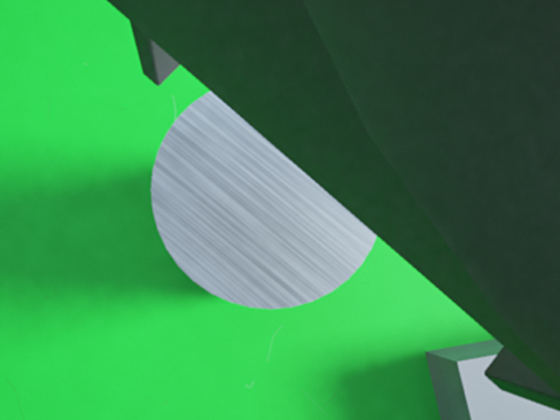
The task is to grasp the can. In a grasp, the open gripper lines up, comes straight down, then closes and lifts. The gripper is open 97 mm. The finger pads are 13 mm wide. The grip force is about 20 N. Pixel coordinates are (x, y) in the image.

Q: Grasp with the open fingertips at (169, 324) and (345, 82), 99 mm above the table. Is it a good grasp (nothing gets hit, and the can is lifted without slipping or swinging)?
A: Yes
